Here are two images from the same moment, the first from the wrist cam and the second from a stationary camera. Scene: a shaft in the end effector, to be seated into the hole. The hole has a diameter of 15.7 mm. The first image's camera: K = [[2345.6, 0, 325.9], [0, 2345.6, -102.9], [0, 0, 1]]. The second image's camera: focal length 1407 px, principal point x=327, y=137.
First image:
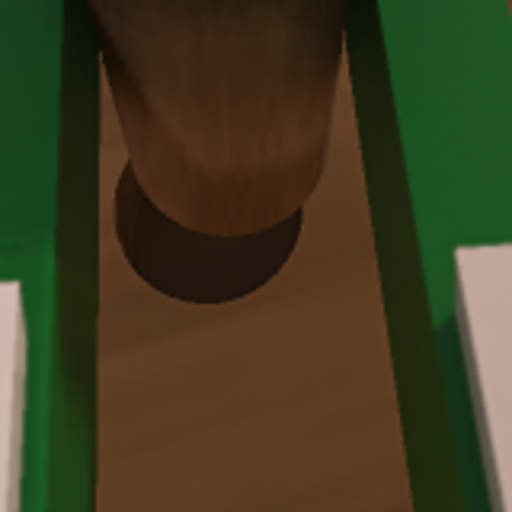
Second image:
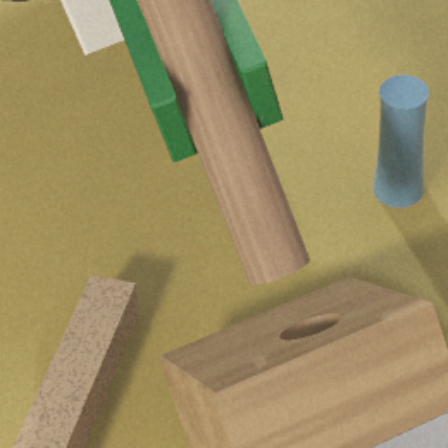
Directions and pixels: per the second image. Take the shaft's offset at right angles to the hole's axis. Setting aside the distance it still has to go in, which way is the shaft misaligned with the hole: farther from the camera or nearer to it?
Nearer

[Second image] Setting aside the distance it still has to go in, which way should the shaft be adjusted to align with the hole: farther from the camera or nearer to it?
Farther

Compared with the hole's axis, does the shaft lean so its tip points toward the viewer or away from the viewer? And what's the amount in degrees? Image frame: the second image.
0°

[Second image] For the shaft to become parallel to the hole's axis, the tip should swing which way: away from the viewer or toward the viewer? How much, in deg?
0°

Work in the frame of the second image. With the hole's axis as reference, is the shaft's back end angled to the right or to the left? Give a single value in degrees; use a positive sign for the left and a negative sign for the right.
3

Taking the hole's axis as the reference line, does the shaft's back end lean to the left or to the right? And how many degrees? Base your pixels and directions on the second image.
3° left

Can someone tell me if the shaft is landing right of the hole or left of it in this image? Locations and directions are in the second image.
It's landing left of it.

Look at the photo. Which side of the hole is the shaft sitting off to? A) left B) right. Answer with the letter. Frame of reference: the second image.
A

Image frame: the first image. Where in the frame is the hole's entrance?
x=208, y=208

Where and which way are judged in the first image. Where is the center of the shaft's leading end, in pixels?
x=228, y=135

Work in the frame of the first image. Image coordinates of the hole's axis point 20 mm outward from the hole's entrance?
x=188, y=163

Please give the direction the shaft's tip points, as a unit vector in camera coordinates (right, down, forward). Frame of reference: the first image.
[-0.03, 0.30, 0.95]

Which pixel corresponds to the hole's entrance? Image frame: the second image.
x=310, y=326

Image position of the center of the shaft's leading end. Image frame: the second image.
x=279, y=270

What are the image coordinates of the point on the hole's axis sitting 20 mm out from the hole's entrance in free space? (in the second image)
x=284, y=249

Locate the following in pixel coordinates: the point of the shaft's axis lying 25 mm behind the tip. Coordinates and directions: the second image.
x=241, y=173

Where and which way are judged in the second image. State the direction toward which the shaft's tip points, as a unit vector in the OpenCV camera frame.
[0.35, 0.93, 0.15]

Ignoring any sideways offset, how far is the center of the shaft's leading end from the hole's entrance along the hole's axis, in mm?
16 mm

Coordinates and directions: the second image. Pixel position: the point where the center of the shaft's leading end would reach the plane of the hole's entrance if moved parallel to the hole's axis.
x=300, y=333

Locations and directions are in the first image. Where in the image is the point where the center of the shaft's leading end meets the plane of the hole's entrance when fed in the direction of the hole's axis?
x=241, y=173
